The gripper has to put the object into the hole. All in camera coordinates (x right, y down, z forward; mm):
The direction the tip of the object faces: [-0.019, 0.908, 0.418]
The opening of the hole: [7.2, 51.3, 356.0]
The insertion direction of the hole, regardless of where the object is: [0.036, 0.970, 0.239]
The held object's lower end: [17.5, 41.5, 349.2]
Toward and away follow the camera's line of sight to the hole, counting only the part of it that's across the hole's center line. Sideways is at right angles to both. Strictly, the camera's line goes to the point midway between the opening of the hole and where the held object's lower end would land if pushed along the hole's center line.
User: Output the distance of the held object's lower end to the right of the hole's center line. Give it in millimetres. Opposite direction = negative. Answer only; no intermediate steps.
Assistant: 10.7
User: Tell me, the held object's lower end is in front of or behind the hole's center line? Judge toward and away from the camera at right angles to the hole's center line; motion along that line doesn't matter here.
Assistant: in front
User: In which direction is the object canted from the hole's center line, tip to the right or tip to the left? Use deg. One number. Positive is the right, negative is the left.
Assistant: -3
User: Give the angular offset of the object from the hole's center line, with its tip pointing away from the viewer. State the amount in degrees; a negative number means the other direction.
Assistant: 11
